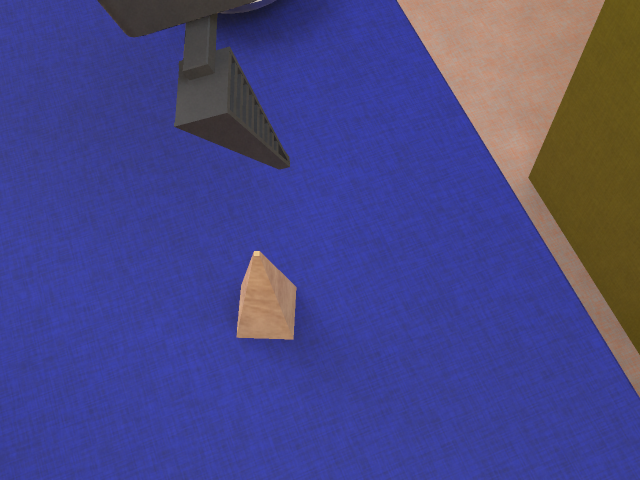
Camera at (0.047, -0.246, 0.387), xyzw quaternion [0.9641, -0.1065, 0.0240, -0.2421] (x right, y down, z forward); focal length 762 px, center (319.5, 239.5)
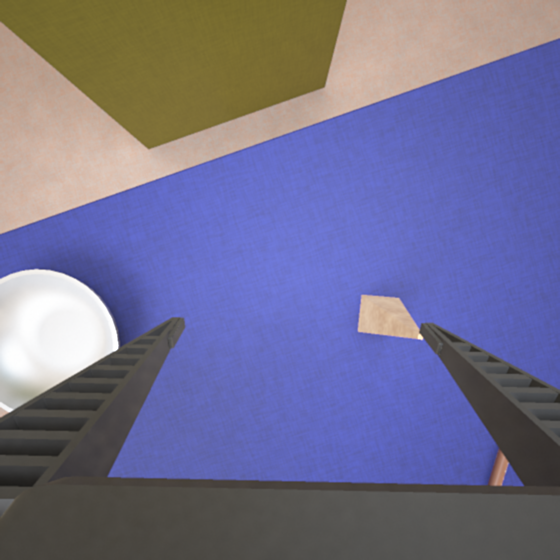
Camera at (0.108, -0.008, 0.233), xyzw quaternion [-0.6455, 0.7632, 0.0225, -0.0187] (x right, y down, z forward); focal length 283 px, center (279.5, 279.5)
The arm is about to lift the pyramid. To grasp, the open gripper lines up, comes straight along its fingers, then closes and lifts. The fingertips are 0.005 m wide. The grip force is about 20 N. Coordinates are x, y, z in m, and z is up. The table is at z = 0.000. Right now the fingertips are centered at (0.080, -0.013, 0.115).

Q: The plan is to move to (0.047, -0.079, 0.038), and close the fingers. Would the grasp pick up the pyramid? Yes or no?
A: Yes
